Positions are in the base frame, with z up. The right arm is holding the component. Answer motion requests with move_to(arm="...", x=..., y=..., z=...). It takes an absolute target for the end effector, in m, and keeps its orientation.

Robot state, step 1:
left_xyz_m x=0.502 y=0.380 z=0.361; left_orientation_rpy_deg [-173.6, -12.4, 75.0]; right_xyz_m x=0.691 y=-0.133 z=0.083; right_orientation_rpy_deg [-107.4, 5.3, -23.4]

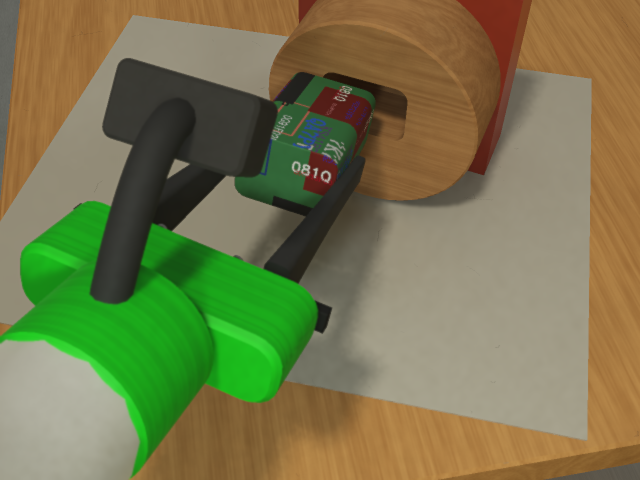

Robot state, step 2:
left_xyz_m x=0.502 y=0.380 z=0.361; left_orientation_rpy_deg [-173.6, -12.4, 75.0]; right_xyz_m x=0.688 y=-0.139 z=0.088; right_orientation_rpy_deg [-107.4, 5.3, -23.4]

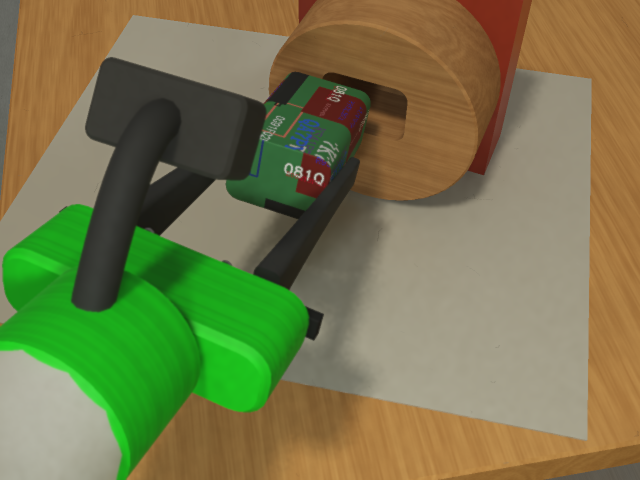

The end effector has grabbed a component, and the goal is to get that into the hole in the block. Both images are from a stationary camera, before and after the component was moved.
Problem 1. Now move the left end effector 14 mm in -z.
move_to(arm="left", x=0.502, y=0.380, z=0.347)
